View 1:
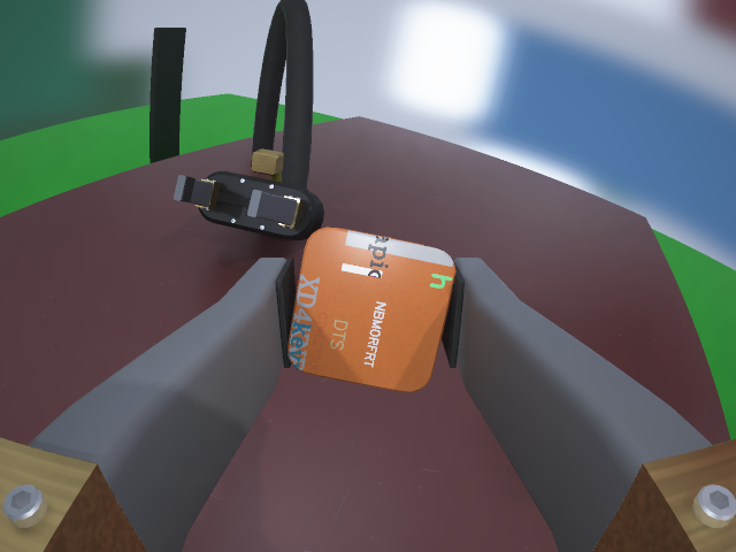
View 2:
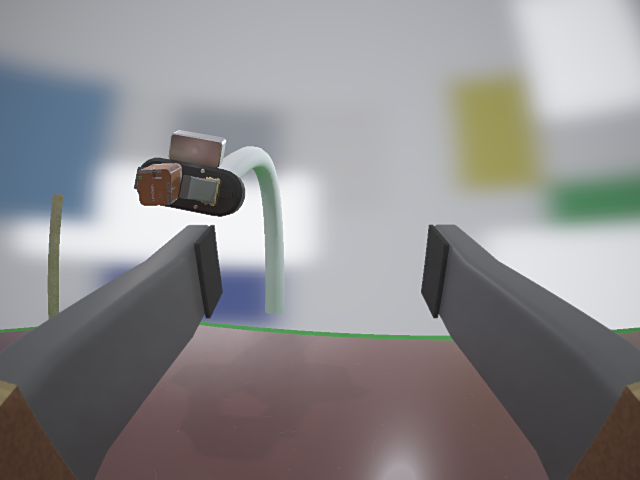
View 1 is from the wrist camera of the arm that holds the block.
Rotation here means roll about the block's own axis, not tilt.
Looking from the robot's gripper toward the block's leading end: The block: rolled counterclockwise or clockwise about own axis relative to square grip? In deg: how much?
11° clockwise

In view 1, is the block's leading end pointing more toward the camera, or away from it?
Away

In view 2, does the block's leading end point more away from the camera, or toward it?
Toward

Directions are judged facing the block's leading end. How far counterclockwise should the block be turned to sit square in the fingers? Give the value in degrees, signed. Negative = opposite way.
-11
